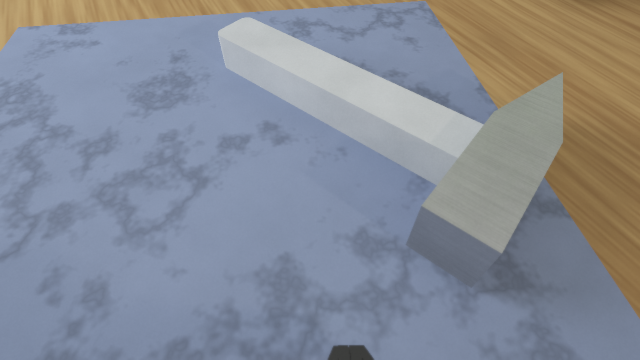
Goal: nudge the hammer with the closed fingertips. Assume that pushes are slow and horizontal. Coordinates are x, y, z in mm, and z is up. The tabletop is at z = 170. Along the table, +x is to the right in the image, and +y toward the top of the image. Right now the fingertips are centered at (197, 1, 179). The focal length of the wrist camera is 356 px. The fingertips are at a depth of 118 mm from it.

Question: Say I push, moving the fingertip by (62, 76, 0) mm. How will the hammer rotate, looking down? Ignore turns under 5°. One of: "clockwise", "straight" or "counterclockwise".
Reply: straight

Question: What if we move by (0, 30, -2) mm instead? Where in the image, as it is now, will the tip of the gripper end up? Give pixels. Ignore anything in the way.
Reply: (344, 275)
